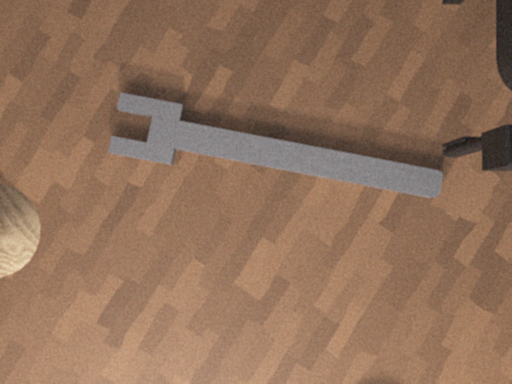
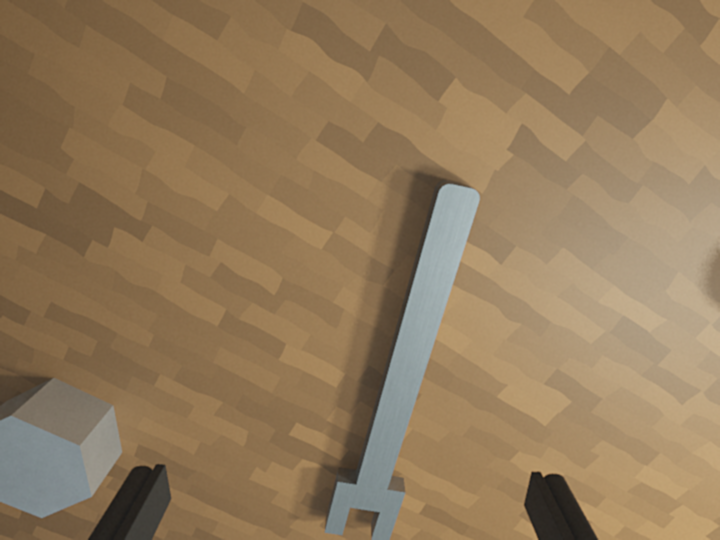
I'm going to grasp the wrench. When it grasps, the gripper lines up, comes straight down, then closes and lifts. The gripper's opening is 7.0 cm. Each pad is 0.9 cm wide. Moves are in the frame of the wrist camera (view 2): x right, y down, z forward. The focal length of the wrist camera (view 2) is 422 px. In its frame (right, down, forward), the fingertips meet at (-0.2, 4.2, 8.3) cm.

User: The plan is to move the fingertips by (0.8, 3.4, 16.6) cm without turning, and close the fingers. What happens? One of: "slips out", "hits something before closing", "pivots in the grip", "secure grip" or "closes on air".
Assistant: secure grip
